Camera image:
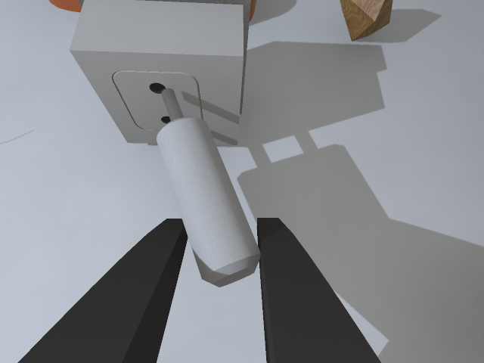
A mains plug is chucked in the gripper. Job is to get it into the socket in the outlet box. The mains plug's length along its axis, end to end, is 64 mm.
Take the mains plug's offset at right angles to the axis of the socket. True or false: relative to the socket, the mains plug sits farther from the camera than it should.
False

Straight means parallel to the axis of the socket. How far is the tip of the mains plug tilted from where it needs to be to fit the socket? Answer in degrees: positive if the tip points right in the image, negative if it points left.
-20°

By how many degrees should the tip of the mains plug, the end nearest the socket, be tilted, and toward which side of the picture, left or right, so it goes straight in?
20° to the right

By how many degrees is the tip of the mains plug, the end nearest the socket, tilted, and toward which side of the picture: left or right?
20° to the left

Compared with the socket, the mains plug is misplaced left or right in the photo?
Right

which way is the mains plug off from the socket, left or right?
right

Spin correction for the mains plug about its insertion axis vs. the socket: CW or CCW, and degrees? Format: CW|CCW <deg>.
CW 3

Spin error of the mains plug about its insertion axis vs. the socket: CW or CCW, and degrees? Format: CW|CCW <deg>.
CCW 3
